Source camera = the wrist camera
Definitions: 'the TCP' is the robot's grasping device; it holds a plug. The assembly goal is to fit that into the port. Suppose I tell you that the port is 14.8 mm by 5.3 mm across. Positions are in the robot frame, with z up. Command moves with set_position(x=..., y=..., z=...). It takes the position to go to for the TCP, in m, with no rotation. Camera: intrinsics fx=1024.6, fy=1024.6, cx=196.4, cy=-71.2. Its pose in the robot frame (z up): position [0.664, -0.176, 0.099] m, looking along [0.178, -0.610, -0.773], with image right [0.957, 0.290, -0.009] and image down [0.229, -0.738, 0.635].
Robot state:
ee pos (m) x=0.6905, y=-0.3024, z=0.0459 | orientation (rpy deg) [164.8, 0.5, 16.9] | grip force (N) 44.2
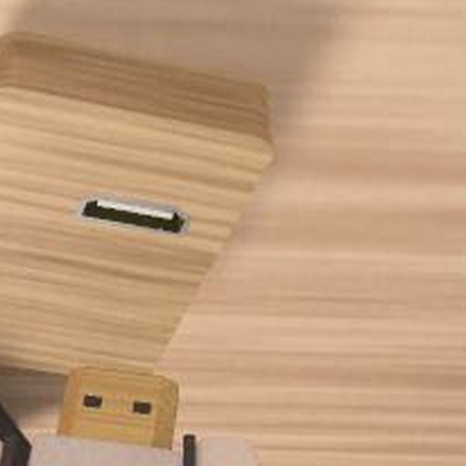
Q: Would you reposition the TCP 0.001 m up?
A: set_position(x=0.6905, y=-0.3024, z=0.0469)
